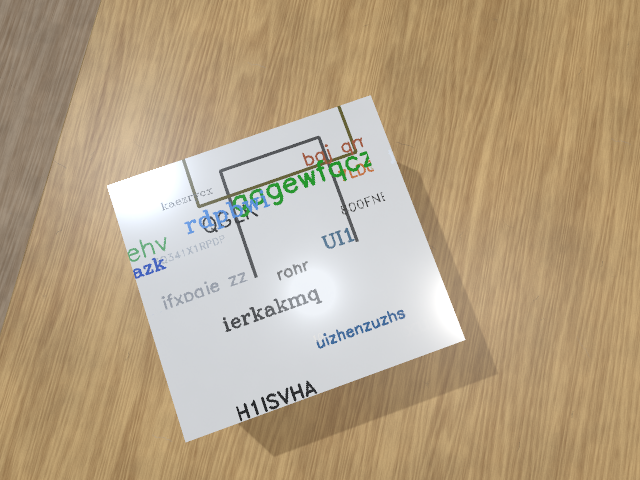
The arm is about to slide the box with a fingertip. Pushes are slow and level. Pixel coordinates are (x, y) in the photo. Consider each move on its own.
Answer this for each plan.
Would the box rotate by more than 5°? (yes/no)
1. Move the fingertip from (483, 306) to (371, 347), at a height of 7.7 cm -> yes
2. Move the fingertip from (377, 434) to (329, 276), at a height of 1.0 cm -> yes
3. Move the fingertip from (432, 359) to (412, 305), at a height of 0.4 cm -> yes
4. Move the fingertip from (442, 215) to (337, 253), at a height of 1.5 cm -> no
